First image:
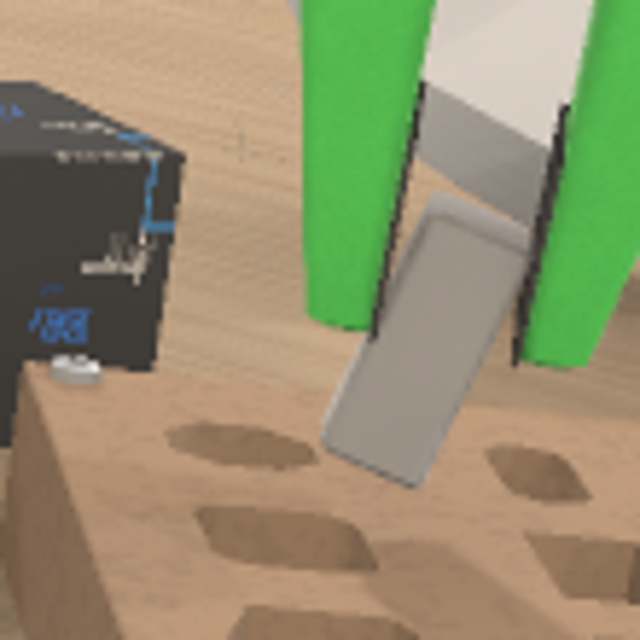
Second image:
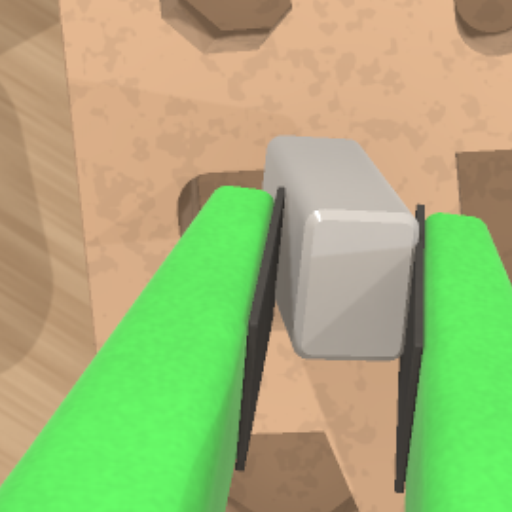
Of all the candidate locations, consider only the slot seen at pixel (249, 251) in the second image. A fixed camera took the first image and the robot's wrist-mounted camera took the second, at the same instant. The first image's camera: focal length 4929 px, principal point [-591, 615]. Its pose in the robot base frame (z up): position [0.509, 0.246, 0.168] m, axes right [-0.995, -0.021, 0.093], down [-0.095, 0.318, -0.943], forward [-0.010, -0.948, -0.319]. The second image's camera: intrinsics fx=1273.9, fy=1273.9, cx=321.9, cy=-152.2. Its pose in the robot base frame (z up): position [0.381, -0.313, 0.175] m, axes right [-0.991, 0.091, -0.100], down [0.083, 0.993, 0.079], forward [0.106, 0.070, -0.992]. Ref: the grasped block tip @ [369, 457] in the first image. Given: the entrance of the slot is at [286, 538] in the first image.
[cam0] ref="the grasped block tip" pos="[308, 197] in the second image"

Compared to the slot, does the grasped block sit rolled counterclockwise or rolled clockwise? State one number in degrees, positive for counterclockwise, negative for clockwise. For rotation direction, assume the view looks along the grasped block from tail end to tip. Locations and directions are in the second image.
-12

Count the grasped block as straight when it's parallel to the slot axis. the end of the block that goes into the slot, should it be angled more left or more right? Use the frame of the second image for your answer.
right

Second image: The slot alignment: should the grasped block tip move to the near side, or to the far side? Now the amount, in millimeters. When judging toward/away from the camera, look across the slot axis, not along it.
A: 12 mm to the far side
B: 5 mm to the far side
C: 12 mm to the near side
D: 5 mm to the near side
A

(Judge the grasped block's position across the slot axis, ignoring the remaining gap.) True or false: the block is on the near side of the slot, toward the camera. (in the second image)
True

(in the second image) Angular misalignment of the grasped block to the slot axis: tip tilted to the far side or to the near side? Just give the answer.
Far side

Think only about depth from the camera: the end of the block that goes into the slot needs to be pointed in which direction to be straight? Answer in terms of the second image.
Toward the camera
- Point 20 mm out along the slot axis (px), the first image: [314, 356]
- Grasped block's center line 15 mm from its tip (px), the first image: [430, 331]
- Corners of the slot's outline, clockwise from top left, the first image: [189, 501], [353, 516], [386, 578], [216, 561]
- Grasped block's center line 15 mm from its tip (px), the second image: [332, 241]
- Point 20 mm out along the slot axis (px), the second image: [221, 322]
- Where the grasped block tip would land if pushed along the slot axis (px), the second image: [314, 177]
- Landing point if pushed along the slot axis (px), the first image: [359, 521]

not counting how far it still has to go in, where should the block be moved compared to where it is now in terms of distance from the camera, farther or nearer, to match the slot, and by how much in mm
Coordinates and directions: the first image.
nearer, 11 mm

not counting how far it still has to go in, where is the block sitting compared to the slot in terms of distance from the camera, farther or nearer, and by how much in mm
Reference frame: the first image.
farther, 11 mm
